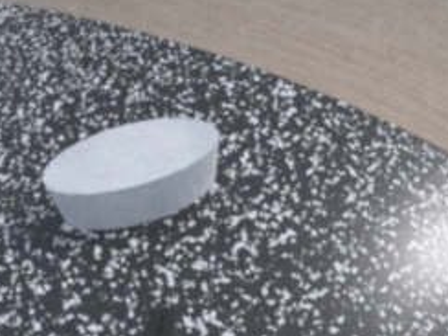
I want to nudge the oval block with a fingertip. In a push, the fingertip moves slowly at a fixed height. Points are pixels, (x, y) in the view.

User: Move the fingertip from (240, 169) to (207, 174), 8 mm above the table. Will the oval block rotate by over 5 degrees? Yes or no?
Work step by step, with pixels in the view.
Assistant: In the view, it goes mostly left.
The center of mass is at (135, 175). Projected to the push's height, it's at (137, 186).
The push's line passes through the center of mass.
Pushing left, through the center of mass, slides it with almost no turn.
Answer: No
